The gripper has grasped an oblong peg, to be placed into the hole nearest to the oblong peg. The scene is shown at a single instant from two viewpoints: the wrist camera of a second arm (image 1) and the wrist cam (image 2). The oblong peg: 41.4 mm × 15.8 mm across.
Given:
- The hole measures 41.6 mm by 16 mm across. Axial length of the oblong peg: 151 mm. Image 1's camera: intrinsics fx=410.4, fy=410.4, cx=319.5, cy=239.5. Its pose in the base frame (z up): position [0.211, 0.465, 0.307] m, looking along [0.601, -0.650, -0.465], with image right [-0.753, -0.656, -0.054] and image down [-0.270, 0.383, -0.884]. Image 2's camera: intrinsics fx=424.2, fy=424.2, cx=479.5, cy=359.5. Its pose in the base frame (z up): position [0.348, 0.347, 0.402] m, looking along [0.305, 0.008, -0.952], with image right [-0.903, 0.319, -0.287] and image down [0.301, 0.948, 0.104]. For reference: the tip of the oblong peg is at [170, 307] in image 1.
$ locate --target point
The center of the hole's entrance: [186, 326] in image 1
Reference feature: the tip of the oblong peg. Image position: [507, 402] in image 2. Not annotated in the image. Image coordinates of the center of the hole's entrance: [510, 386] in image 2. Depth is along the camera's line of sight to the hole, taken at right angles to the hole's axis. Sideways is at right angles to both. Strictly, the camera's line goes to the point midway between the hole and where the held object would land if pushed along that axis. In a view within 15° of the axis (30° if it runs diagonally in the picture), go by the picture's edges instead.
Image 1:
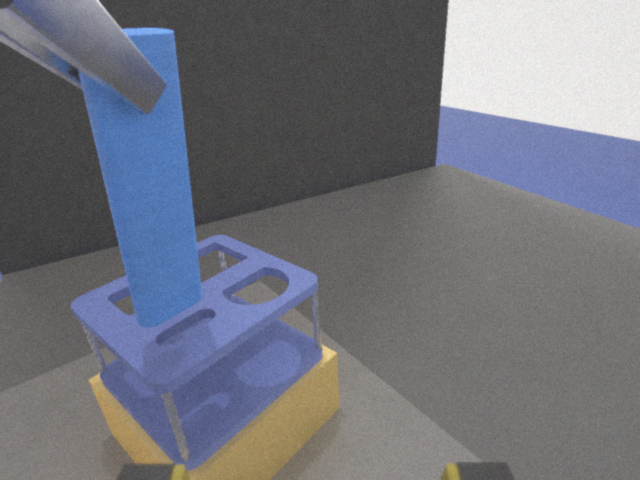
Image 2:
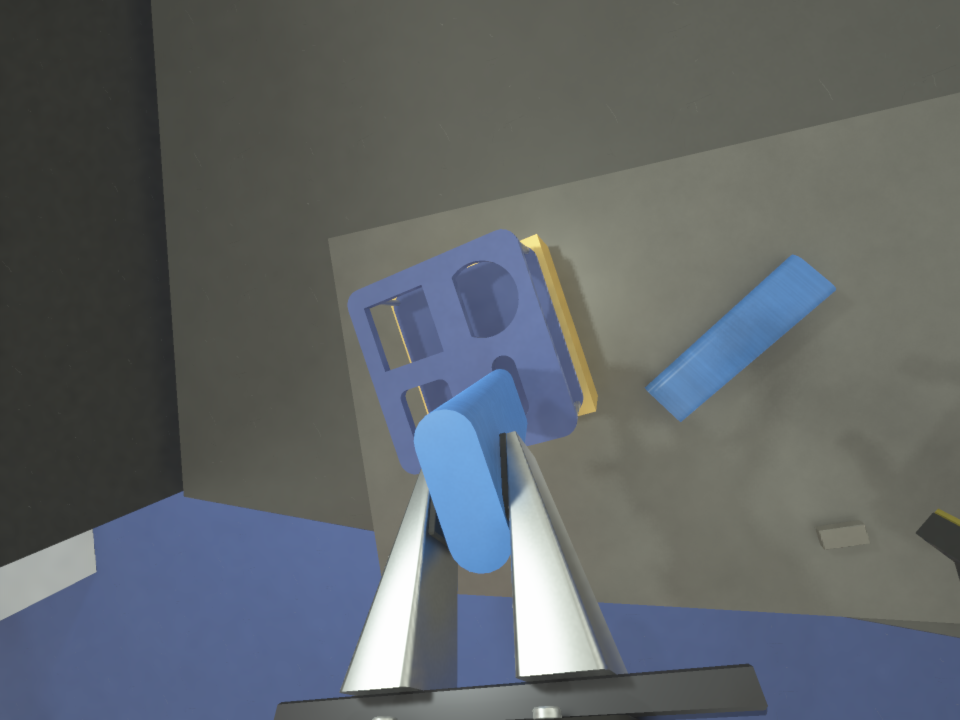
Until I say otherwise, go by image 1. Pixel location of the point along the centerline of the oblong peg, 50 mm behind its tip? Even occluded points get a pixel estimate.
[159, 239]
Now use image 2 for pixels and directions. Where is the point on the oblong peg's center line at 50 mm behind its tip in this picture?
[499, 417]
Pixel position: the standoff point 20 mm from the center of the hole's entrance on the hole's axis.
[502, 392]
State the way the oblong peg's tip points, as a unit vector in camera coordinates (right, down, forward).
[0.13, -0.04, 0.99]
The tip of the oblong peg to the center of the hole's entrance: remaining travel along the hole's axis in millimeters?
19.1 mm
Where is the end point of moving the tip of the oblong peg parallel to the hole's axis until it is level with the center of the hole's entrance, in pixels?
[513, 396]
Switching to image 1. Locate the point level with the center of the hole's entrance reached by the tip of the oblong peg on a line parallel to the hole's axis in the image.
[177, 331]
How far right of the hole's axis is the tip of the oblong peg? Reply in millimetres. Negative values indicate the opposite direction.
-6.0
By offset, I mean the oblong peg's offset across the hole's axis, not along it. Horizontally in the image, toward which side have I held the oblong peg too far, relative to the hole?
The left.
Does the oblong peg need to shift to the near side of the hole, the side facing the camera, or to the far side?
far
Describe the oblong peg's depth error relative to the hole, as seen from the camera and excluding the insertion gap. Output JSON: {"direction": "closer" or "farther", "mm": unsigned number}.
{"direction": "closer", "mm": 2.8}
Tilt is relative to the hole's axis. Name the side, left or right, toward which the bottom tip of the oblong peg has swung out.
left
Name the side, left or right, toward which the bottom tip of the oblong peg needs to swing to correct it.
right
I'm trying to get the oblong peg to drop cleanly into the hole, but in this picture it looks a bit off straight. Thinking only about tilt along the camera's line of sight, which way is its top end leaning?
Toward the camera
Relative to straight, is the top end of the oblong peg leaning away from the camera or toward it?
It leans 9 degrees toward the camera.
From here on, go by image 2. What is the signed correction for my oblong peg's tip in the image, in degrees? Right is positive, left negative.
9°
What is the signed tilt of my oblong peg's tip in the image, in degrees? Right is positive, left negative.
-9°
